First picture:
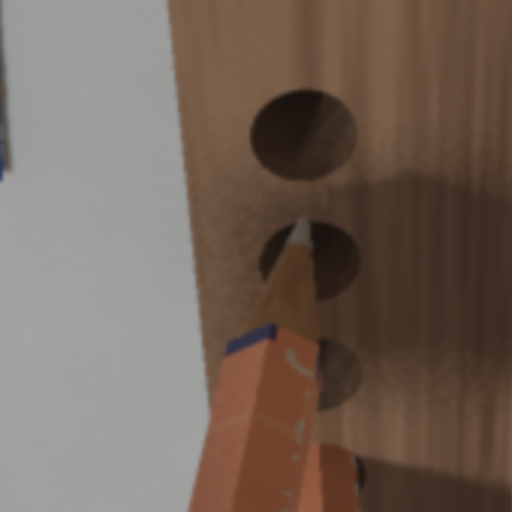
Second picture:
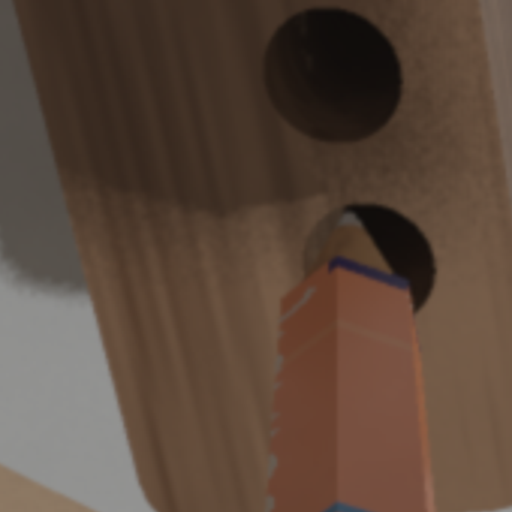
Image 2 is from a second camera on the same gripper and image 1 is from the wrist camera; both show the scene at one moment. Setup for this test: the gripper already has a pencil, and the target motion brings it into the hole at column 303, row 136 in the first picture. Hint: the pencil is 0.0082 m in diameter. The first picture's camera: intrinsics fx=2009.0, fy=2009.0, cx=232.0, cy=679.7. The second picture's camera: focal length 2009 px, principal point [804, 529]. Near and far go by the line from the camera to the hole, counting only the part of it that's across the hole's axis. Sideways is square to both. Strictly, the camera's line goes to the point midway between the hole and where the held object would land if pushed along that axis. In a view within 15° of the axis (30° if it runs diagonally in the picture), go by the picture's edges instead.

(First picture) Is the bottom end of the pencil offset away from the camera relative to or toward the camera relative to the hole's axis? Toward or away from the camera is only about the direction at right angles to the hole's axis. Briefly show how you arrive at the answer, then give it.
The first picture: leading end at [304, 220], hole at [303, 136]
The second picture: leading end at [349, 218], hole at [369, 266]
Let g be the gap along the axis, d the offset away from the first picture's camera, and s the offset to the right in the first picture
s ≈ -0.4 mm
In the first picture it looks 6.8 mm out along the axis: 0.57 g + 0.82 d = 6.8
In the second picture it looks -2.3 mm out along the axis: 0.38 g - 0.78 d + 0.5 s = -2.3
Solving: g = 4.7 mm, d = 5.0 mm
So: Away
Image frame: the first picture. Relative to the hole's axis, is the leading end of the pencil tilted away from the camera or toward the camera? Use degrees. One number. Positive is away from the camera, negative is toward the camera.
1
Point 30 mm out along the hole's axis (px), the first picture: [318, 376]
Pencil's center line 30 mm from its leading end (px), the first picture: [253, 465]
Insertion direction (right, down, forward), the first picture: [-0.01, -0.76, 0.65]
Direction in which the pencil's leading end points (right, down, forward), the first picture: [0.15, -0.75, 0.64]
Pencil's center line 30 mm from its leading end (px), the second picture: [352, 403]
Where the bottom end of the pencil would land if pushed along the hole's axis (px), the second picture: [360, 195]
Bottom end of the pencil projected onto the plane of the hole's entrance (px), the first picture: [302, 186]
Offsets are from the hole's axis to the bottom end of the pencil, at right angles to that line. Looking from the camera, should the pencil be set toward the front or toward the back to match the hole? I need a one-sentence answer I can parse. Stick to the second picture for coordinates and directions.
It should be set toward the back.
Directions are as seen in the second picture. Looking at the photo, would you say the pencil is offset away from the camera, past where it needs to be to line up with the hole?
No
